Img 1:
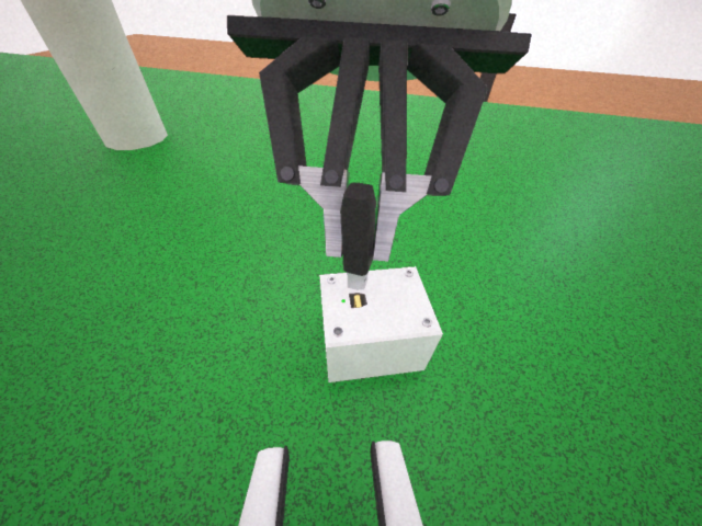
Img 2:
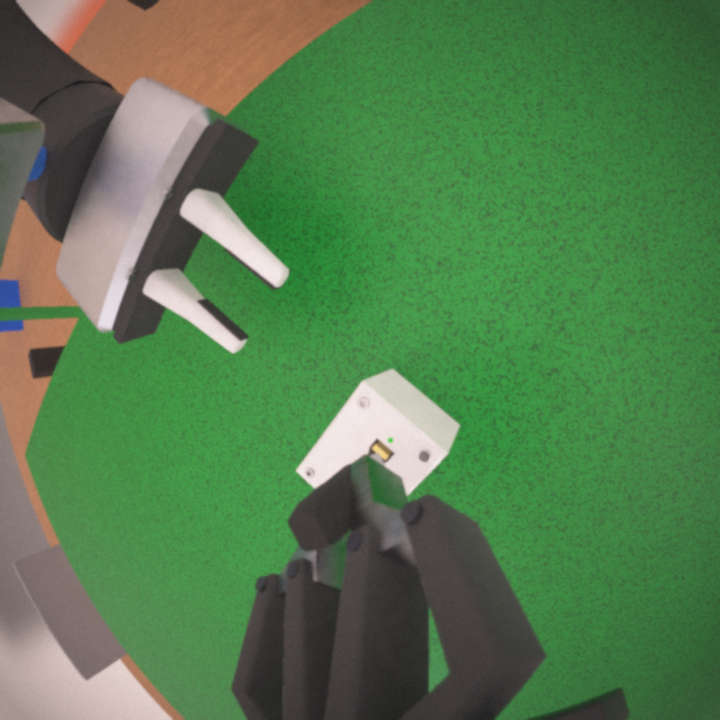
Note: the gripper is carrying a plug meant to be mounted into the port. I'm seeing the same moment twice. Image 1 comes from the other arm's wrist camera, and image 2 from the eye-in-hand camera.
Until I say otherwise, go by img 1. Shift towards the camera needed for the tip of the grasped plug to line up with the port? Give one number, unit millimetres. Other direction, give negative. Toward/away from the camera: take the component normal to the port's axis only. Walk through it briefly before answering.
Img 1: tip at (358, 283), port at (358, 300)
Img 2: tip at (374, 466), port at (379, 453)
Let g be the gap along the axis, d the offset away from img 1's camera, and s the offset to the right in img 1
s ≈ -0.5 mm
In img 1 it looks 7.3 mm out along the axis: 0.59 g + 0.8 d = 7.3
In img 2 it looks 2.0 mm across the axis (right is positive): 0.99 d - 0.15 s = 2.0
Solving: g = 9.7 mm, d = 1.9 mm
Answer: 1.9
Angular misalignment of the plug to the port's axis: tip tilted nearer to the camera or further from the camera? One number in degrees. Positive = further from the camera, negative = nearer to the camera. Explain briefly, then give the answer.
If it were straight, the plug would be seen about 40° from end-on
It's seen about 39° from end-on
Its back end leans 40 - 39 = 1° nearer to the camera, so its tip points further from the camera
Answer: 1
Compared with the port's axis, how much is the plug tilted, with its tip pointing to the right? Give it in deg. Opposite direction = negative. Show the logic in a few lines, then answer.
Tip at (358, 283)
30 mm back along its center line: (358, 230)
If it were straight, that would be at (361, 230)
The difference has a component of 3.5 px to the left
At about 2.76 px/mm, that's 3.5 / 2.76 = 1.3 mm
Its back end leans asin(1.3 / 30) = 2° that way, so its tip points to the right
Answer: 2
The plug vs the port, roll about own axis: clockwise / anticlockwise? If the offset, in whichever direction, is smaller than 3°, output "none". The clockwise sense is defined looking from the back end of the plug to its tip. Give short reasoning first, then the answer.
Across its tip, its midline runs from (350, 281) to (366, 285)
Matched to the port, that would run from (349, 284) to (366, 282)
So it's rolled about 26° clockwise
Answer: clockwise
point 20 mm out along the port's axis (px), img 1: (360, 270)
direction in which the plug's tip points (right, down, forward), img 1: [0.02, 0.69, 0.73]
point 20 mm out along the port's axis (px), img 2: (358, 474)
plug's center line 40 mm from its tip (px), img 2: (320, 520)
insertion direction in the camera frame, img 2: [0.39, -0.09, 0.92]
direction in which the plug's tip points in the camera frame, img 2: [0.37, -0.06, 0.93]
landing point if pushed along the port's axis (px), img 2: (383, 456)
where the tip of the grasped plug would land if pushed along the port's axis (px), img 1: (357, 296)
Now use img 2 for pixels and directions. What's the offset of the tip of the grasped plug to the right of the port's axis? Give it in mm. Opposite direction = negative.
1.7
